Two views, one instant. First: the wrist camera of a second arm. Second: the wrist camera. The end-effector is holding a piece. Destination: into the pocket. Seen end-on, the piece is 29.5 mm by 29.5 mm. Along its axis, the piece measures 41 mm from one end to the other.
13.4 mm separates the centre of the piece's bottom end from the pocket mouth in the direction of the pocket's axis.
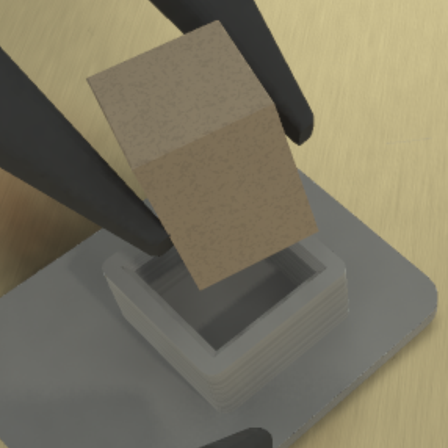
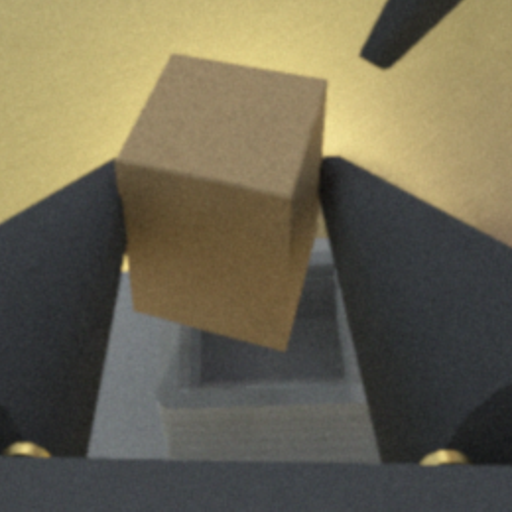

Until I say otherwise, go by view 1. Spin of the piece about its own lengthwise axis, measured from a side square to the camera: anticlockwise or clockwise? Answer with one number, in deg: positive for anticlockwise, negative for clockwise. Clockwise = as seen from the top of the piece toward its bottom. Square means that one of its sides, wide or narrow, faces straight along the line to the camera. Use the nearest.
4
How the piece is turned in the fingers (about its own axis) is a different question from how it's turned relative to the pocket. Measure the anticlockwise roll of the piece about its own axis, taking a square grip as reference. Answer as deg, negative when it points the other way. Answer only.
-17
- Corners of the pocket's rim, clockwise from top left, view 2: (192, 264), (333, 257), (352, 375), (188, 381)
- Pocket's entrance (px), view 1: (224, 267)
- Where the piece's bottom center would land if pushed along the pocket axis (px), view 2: (234, 318)
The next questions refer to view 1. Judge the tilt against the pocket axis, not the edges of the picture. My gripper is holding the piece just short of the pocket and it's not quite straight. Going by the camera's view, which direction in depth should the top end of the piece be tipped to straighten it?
Toward the camera
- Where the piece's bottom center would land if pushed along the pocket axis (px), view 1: (243, 251)
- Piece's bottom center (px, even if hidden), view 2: (228, 270)
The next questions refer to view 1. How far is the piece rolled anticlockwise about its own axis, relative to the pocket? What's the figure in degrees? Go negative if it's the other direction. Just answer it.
-17
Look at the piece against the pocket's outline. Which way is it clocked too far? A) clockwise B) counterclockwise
A
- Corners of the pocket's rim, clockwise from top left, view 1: (132, 266), (233, 195), (315, 267), (214, 347)
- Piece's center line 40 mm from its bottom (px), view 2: (225, 123)
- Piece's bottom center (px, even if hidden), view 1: (236, 218)
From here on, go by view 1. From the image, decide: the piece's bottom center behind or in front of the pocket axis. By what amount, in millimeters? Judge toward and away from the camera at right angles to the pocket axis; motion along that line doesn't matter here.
Behind, 3 mm
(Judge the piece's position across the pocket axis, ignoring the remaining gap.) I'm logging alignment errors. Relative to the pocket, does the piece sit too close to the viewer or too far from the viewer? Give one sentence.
It sits too far from the viewer.
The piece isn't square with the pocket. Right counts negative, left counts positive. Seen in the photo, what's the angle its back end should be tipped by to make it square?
-8°
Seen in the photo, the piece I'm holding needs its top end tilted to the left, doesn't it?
No
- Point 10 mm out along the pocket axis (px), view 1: (218, 243)
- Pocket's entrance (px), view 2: (265, 315)
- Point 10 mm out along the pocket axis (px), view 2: (261, 280)
